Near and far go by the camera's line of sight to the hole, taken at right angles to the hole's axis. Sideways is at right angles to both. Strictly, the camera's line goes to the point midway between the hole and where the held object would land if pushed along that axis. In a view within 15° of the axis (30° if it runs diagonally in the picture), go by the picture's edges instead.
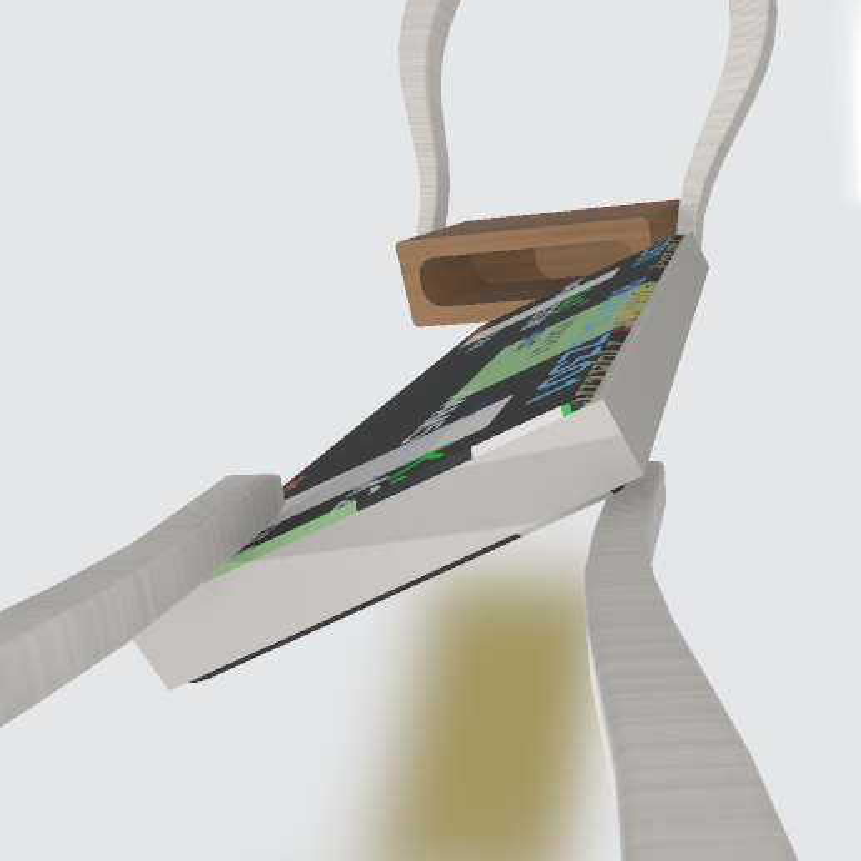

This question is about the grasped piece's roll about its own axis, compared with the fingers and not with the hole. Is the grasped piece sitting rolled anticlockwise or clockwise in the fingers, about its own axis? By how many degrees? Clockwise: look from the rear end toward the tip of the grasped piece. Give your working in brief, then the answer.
Across its tip, its midline runs from (579,283) to (598,318)
Square in the fingers, that would run from (587,282) to (590,320)
So it's rolled about 24° anticlockwise
=> Anticlockwise, 24°

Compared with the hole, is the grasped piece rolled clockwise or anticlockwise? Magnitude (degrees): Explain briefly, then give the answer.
Across its tip, its midline runs from (579,283) to (598,318)
Matched to the hole, that would run from (585,282) to (592,320)
So it's rolled about 18° anticlockwise
=> Anticlockwise, 18°

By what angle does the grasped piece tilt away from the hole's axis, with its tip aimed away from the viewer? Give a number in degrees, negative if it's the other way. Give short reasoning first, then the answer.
If it were straight, the grasped piece would be seen about 30° from end-on
It's seen about 17° from end-on
Its rear end leans 30 - 17 = 13° toward the viewer, so its tip points away from the viewer
=> +13

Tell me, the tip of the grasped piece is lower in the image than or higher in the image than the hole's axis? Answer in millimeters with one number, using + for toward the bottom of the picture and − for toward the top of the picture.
+13.2

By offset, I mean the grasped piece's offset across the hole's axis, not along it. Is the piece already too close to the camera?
Yes

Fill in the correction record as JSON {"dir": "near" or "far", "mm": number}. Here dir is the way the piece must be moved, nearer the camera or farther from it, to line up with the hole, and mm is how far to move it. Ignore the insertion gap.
{"dir": "far", "mm": 18.8}

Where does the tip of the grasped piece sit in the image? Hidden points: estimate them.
(588,301)

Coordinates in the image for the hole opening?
(525,274)

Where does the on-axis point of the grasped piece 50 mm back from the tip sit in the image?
(536,362)

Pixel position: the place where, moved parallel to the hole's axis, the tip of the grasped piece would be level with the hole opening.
(608,289)

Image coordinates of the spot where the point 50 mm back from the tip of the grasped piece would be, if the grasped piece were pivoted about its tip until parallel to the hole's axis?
(473,371)
